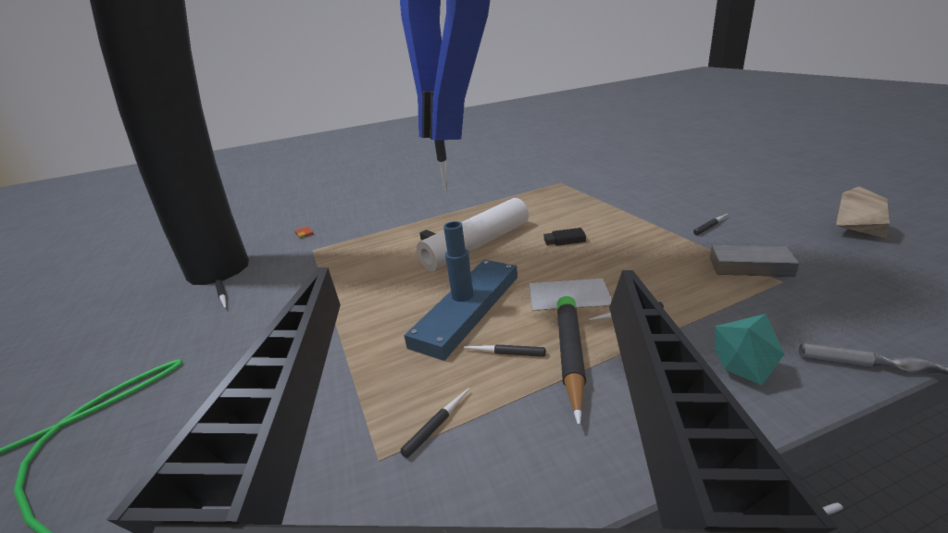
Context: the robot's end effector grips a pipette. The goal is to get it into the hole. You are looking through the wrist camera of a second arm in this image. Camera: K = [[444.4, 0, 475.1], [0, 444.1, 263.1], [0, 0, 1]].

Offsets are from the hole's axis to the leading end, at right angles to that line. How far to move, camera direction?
3 mm away from the camera.
